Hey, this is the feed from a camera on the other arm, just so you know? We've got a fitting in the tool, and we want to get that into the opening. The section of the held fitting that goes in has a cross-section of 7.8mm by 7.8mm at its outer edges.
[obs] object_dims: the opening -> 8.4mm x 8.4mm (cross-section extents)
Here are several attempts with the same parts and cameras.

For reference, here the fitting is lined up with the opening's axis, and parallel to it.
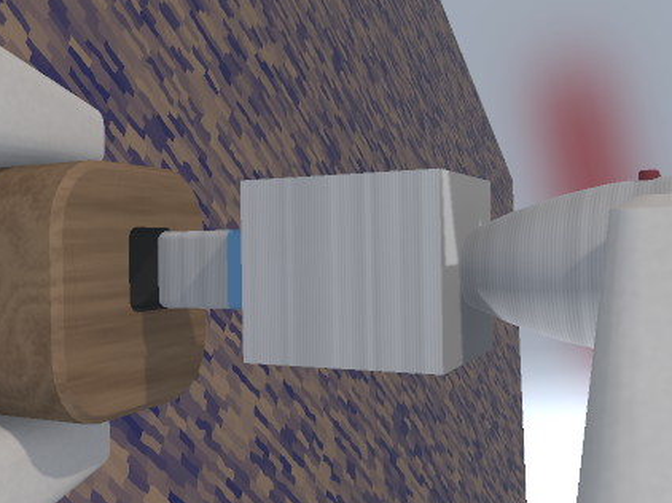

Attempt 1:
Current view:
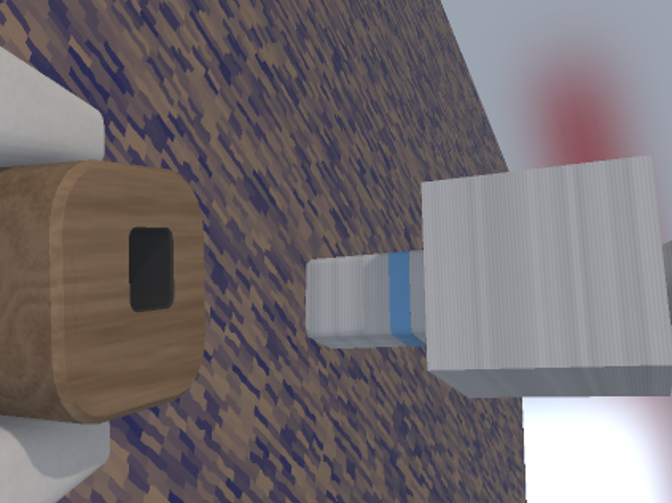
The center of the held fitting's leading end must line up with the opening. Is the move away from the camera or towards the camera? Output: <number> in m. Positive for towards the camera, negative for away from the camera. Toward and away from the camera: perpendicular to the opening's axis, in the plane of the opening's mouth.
0.0028
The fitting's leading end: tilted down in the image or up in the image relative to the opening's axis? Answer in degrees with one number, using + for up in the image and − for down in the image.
-4
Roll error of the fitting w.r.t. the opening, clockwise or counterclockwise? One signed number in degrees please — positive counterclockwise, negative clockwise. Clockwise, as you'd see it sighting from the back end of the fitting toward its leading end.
-16
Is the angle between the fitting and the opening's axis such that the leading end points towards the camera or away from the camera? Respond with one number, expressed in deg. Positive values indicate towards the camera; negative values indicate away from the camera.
4
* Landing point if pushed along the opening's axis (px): (165, 302)

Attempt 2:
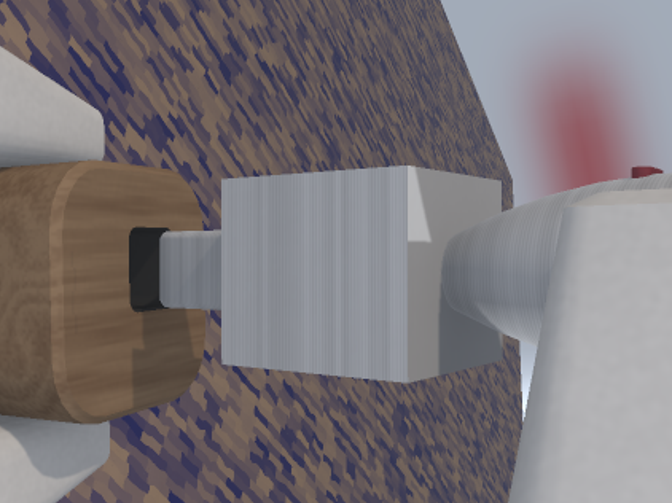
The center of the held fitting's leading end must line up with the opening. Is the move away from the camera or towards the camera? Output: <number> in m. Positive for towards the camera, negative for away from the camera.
0.0000
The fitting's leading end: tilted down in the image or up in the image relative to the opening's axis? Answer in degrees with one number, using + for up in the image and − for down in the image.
1
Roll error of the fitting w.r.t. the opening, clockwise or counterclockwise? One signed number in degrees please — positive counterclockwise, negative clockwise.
-1
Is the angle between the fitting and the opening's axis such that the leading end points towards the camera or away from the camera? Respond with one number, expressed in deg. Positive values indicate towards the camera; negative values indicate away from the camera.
-10
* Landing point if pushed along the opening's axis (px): (152, 269)

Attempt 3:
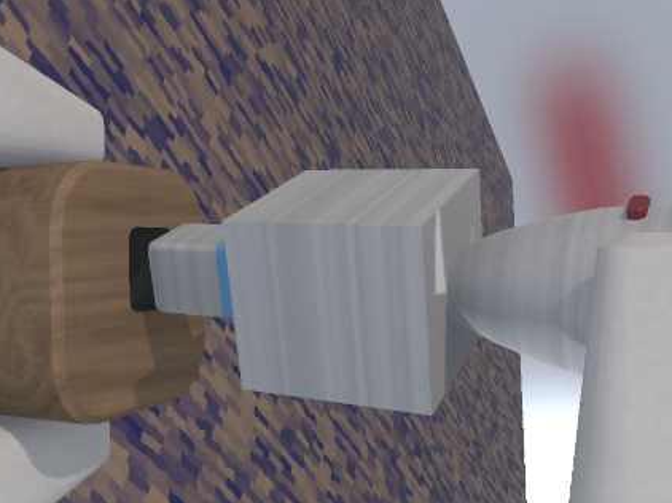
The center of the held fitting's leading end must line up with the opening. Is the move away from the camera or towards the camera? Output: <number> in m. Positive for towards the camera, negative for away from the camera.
0.0002
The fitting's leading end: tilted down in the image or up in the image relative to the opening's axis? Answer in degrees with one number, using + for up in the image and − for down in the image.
3
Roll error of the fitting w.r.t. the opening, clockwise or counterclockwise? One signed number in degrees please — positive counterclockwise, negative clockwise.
17
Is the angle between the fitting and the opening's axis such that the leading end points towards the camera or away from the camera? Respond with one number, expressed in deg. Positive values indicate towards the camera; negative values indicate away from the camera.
-1
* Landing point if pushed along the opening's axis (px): (153, 266)
